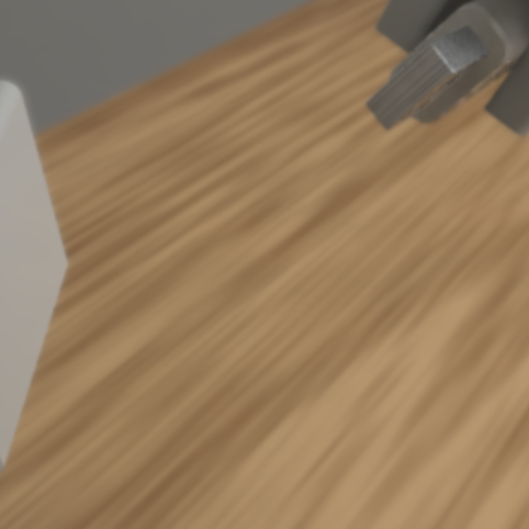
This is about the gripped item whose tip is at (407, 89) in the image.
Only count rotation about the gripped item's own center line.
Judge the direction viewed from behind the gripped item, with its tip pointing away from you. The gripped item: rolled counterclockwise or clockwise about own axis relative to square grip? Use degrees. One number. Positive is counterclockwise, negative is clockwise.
+15.9
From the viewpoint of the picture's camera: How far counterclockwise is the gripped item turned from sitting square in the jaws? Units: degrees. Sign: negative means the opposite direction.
-15.9
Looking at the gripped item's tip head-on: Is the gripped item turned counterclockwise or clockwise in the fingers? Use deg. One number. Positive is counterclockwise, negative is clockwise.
-15.9
